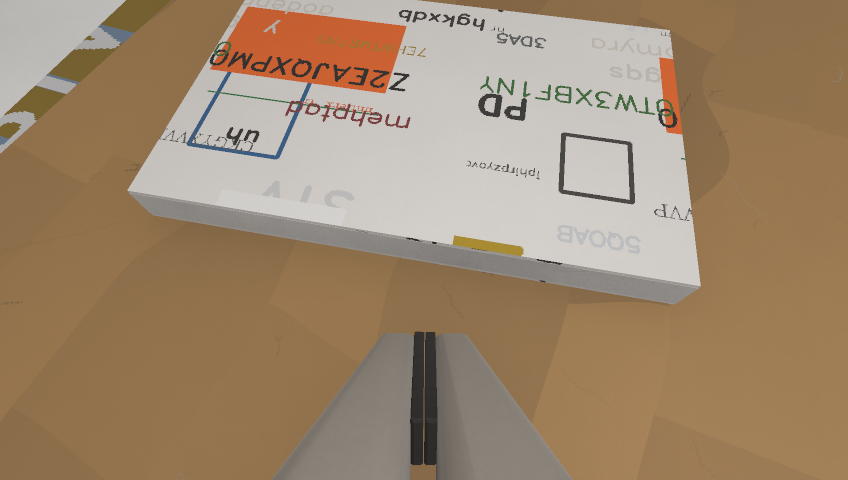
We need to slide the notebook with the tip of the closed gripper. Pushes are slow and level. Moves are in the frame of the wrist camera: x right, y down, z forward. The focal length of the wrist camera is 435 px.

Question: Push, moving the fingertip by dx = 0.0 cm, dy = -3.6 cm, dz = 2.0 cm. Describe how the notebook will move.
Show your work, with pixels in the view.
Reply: The push goes from [424, 350] to [425, 186].
In the view, it goes mostly up.
The center of mass is at [430, 115].
The push's line passes through the center of mass.
Pushing up, through the center of mass, slides it with almost no turn.
Answer: It slides along with almost no turn.
